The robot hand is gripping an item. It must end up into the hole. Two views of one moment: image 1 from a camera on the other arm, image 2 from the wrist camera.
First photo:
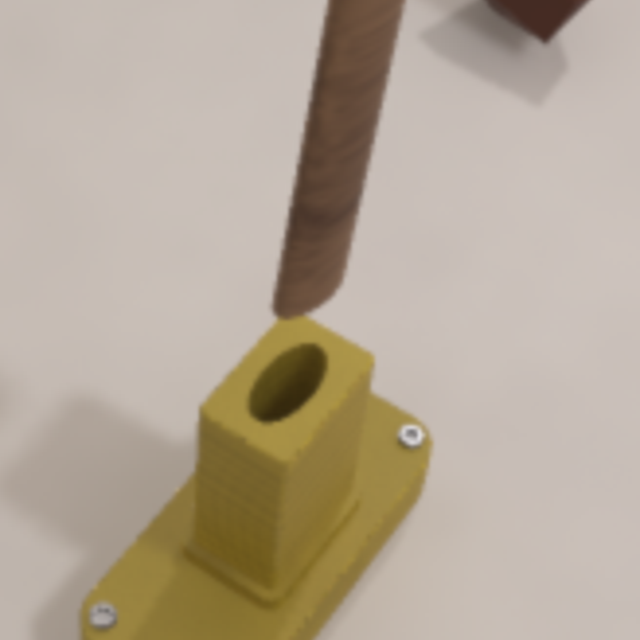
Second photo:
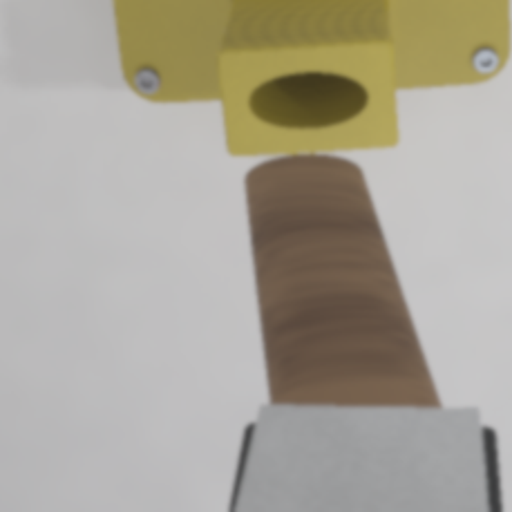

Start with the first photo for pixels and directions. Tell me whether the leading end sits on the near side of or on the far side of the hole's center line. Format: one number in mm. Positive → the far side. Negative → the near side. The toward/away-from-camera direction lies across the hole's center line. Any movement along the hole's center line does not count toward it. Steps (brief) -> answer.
The first photo: leading end at x=307, y=293, hole at x=288, y=382
The second photo: leading end at x=303, y=175, hole at x=308, y=100
Let g be the gap along the axis, d the offset away from the first photo's camera, and s the offset to the right in the first photo
s ≈ 1.5 mm
In the first photo it looks 14.7 mm out along the axis: 0.59 g + 0.81 d = 14.7
In the second photo it looks 11.0 mm out along the axis: 0.36 g - 0.58 d + 0.73 s = 11.0
Solving: g = 26.1 mm, d = -0.9 mm
Final answer: -0.9
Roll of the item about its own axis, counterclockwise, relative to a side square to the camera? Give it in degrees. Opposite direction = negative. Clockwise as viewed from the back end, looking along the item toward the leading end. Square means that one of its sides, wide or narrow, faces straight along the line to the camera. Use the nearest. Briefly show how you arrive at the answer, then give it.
Across its leading end, its midline runs from x=294, y=284 to x=321, y=301
Square to the camera, that would run from x=290, y=289 to x=325, y=296
So it's rolled about 28° clockwise
Final answer: -28
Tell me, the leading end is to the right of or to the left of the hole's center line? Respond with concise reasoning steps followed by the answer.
Leading end at x=307, y=293, hole at x=288, y=382
Gap along the axis ≈ 26.0 mm
Pushed straight in, it lands at x=296, y=387
Its miss has a component of 8.7 px right
Scale that way ≈ 5.73 px/mm
Offset = 8.7 / 5.73 = 1.5 mm
Final answer: Right
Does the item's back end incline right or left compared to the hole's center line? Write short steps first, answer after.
Leading end at x=307, y=293
50 mm back along its center line: x=357, y=48
If it were straight, that would be at x=334, y=70
The difference has a component of 20.4 px right
At about 7.04 px/mm, that's 20.4 / 7.04 = 2.9 mm
Its back end leans asin(2.9 / 50) = 3° that way, so its leading end points left
Final answer: Right
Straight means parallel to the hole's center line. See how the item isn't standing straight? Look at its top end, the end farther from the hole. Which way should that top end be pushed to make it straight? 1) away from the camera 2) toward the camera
2
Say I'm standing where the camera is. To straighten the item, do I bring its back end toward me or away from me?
Toward
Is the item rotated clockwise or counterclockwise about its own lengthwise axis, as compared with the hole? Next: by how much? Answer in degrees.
4° clockwise
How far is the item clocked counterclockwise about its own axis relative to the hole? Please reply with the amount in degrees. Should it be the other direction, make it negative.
-4
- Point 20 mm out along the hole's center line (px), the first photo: x=296, y=311
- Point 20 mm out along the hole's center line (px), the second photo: x=303, y=148
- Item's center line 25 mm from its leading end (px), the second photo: x=320, y=252
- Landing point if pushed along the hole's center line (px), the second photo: x=309, y=110
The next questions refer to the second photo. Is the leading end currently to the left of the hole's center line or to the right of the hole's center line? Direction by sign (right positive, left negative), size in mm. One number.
0.3
